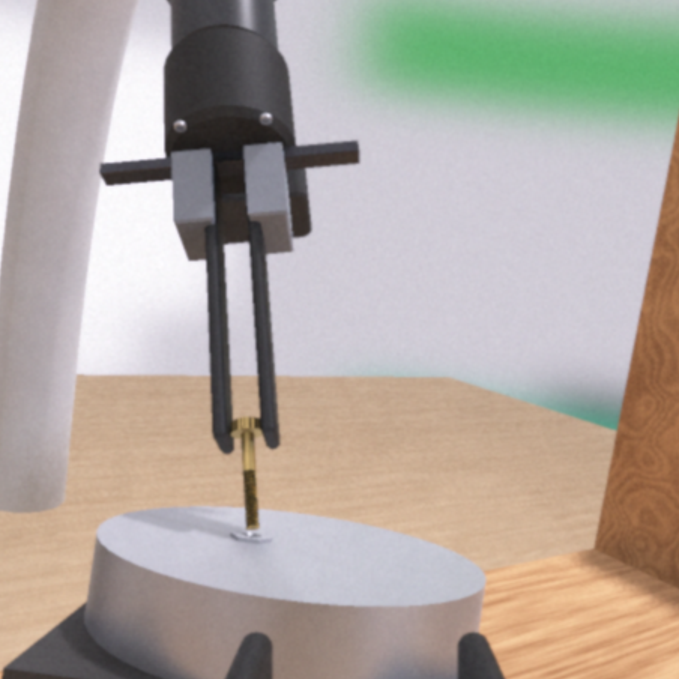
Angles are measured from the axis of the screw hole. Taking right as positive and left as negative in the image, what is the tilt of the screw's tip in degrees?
11°

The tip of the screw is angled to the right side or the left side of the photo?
It is angled to the right side.

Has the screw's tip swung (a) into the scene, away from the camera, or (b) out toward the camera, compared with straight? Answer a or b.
b
